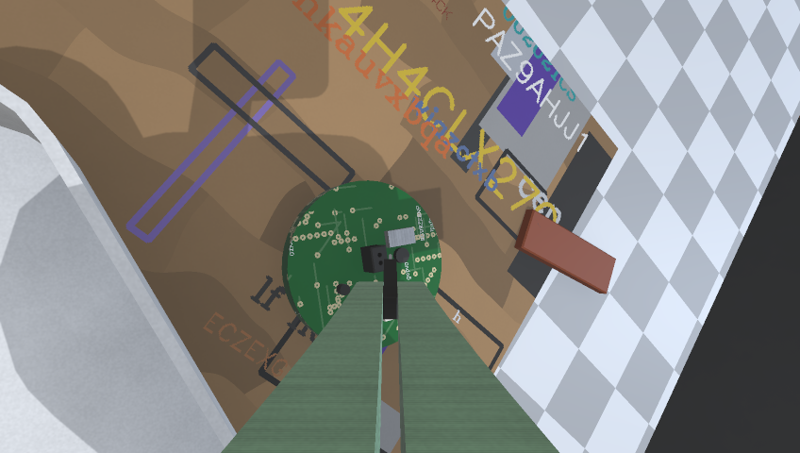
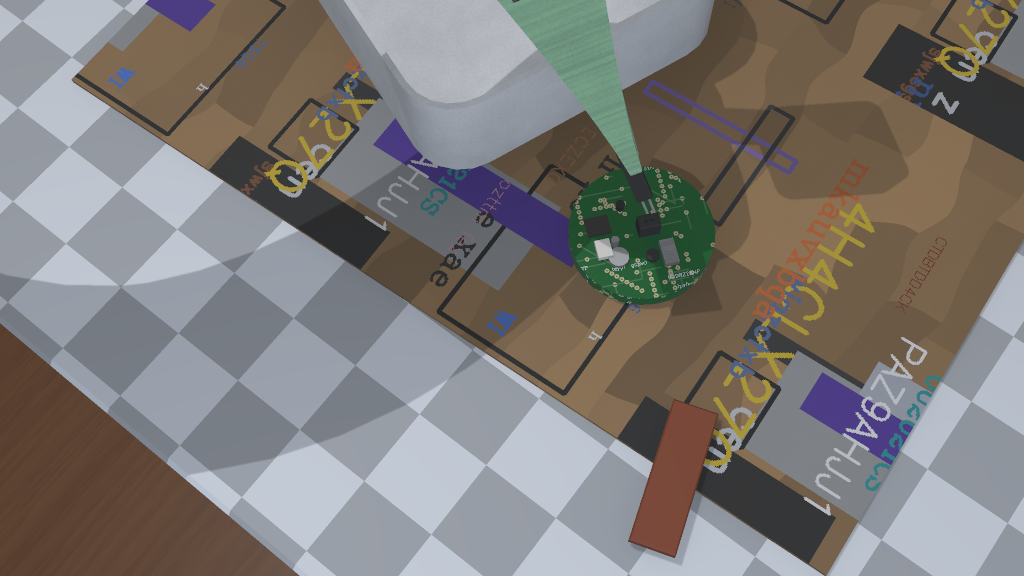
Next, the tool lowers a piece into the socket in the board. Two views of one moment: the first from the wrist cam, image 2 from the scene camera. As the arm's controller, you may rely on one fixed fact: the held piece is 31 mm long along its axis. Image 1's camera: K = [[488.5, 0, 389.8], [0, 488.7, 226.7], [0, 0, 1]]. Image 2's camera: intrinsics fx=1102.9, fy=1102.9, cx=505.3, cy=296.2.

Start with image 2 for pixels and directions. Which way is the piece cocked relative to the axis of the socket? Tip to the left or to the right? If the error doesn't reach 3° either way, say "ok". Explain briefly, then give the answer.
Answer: Tip at (650, 212)
10 mm back along its center line: (641, 191)
If it were straight, that would be at (653, 199)
The difference has a component of 12.5 px to the left
At about 2.8 px/mm, that's 12.5 / 2.8 = 4.5 mm
Its tail end leans asin(4.5 / 10) = 27° that way, so its tip points to the right
Answer: Right
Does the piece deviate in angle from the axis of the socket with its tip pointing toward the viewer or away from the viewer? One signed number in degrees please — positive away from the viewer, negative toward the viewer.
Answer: -21
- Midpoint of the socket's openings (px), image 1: (380, 258)
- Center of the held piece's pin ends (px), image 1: (390, 259)
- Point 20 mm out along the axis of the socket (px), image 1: (412, 261)
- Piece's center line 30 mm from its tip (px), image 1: (390, 307)
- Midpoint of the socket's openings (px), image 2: (649, 220)
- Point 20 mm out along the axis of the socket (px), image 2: (653, 195)
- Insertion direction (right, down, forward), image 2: [0.04, 0.38, 0.93]
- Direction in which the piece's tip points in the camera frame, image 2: [0.40, 0.69, 0.60]
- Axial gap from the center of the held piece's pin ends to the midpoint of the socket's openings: 6.8 mm
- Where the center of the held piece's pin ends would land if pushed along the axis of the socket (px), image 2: (649, 220)
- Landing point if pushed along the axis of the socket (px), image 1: (380, 258)
